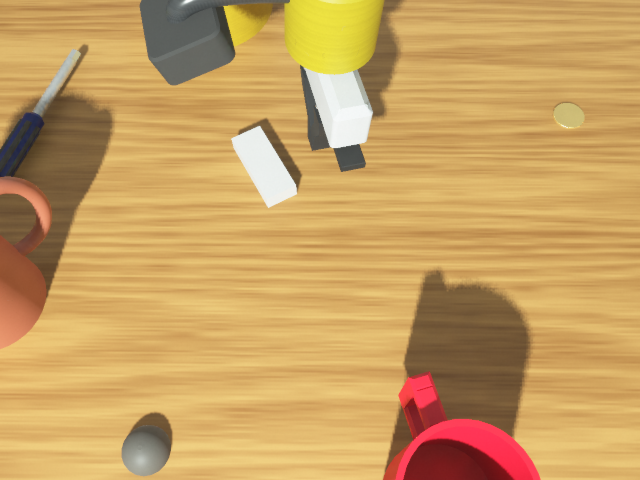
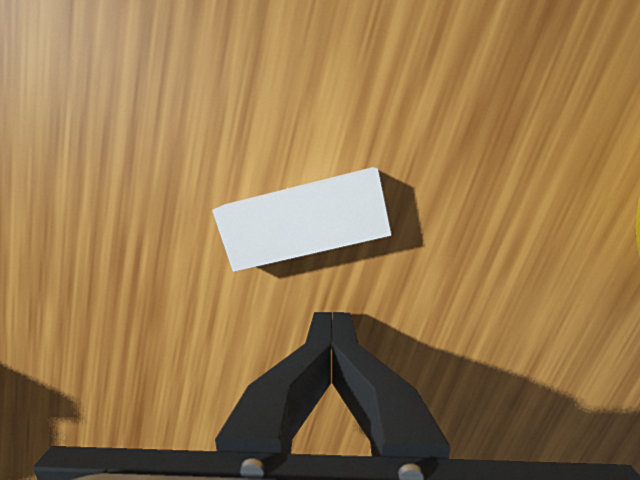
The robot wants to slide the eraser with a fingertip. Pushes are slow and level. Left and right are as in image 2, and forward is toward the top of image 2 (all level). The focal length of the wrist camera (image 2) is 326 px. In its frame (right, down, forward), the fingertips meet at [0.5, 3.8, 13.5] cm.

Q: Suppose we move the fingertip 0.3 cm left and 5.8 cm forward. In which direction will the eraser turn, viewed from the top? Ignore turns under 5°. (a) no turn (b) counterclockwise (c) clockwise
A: b

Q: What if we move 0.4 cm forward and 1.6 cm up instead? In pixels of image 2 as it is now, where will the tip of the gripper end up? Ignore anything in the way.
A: [331, 344]

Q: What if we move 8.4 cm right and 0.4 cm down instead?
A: [534, 330]
